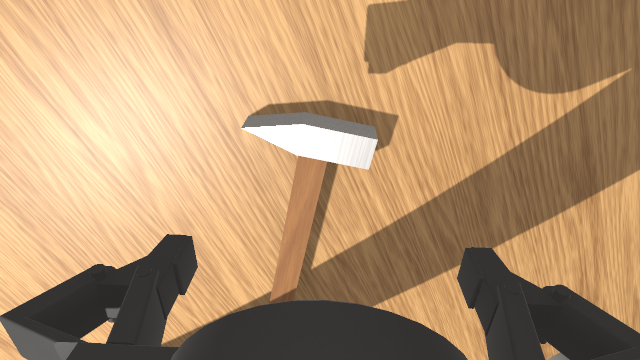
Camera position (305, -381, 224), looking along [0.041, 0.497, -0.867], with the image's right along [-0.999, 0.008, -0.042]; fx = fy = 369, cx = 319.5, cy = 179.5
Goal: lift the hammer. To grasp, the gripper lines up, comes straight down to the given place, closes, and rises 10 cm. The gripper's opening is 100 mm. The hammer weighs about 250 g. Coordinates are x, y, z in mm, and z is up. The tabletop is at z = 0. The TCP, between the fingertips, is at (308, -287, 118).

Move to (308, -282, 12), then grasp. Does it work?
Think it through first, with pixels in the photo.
Open fingertips: (252, 146) and (410, 152)
Their height above the table: 12 mm
Way in: clear.
The fingers overlap it by 9 mm from their tips.
Width at the pads: 57 mm
Once gripped, the pads press on it about 15° from head-on.
Weight: about 250 g
Center of mass: (315, 162), 13 mm horizontally from the middle of where it's gripped
The pads can hold that.
Answer: Yes.
